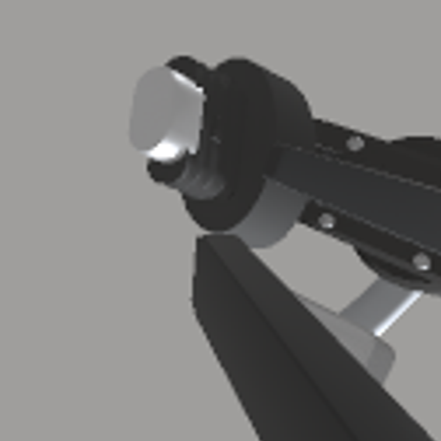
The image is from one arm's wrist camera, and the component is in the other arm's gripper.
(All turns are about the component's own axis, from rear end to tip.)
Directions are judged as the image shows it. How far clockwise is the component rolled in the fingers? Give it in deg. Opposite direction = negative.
-18
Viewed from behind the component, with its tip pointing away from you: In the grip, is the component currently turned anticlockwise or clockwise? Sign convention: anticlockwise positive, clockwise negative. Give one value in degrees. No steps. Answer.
-18
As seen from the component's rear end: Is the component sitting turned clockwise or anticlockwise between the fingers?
clockwise
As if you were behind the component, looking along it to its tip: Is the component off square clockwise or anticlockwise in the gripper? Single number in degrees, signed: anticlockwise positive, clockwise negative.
-18
